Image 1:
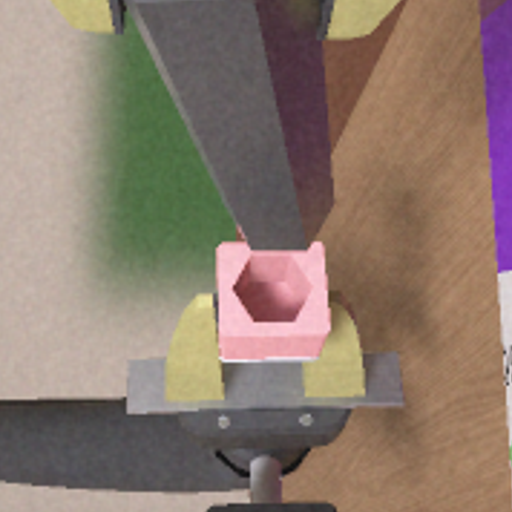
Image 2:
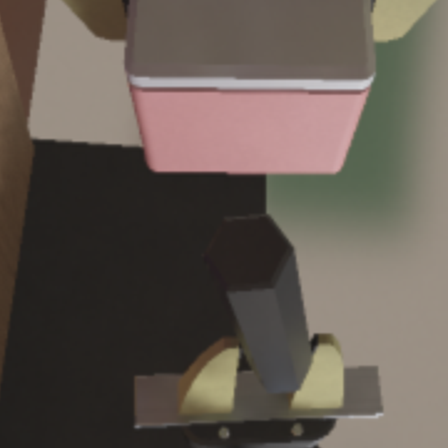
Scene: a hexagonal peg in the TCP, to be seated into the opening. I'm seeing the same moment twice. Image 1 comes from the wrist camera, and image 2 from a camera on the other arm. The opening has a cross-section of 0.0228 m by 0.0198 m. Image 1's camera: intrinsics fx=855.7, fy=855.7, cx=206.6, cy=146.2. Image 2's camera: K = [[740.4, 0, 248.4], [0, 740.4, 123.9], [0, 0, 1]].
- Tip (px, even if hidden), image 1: (279, 206)
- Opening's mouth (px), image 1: (272, 287)
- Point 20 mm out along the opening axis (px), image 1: (276, 263)
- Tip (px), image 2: (247, 250)
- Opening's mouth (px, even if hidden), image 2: (245, 94)
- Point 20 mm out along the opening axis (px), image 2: (242, 146)
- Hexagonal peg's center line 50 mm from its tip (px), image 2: (267, 317)
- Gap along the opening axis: 68.7 mm
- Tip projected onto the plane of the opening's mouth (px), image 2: (259, 123)
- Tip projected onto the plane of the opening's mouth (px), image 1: (265, 306)

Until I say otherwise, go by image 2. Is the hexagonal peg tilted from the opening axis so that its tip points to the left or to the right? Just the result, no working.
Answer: Left

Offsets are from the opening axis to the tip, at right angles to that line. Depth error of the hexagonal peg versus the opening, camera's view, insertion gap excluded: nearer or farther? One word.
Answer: nearer

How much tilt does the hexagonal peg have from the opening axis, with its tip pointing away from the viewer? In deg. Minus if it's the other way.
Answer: 6

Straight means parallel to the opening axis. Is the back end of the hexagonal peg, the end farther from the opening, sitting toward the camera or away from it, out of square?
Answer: Toward the camera

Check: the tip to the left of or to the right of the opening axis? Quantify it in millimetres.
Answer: Right, 2.6 mm

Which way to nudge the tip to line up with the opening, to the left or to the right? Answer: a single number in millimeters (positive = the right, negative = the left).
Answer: -2.6

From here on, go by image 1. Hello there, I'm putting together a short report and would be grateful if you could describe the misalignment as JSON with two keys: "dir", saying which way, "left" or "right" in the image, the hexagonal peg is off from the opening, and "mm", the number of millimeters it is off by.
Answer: {"dir": "left", "mm": 1.2}

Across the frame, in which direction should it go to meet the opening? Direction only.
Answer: right
